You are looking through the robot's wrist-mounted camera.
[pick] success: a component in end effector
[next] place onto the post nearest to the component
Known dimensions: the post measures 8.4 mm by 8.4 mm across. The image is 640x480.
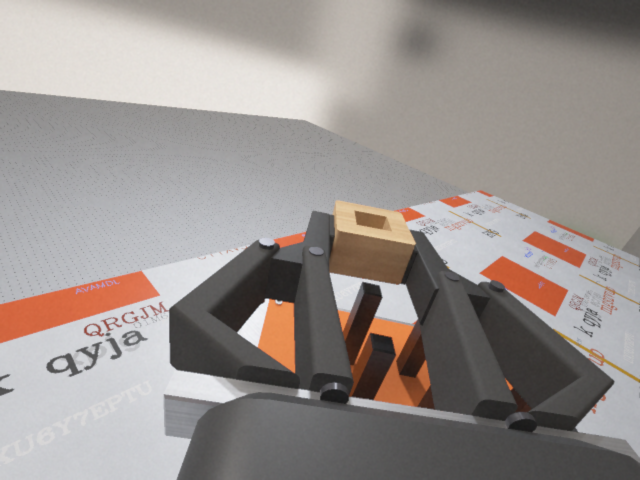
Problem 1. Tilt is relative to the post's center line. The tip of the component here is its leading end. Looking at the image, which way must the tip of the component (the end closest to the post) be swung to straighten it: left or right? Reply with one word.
left
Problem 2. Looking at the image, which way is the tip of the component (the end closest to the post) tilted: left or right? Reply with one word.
right
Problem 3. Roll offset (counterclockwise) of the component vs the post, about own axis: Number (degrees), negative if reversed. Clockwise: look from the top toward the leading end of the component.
0
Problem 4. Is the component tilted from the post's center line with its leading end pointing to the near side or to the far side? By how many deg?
far side, 1 degree
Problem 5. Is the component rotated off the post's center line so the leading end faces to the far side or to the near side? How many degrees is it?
far side, 1 degree
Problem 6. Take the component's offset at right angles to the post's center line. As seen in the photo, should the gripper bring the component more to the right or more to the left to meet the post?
It should bring it more to the right.
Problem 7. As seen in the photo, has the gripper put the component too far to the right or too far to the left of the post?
It has put it too far to the left.
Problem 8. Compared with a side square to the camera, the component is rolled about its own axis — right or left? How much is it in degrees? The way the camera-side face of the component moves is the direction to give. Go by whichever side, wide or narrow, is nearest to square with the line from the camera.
right, 13 degrees
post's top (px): [372, 288]
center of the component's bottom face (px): [360, 259]
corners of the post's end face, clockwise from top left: [363, 281], [379, 285], [381, 295], [365, 291]
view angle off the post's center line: 58 degrees
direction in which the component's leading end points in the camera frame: [-0.19, 0.86, 0.47]
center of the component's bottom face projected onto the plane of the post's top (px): [353, 280]
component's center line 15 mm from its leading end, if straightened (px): [372, 228]
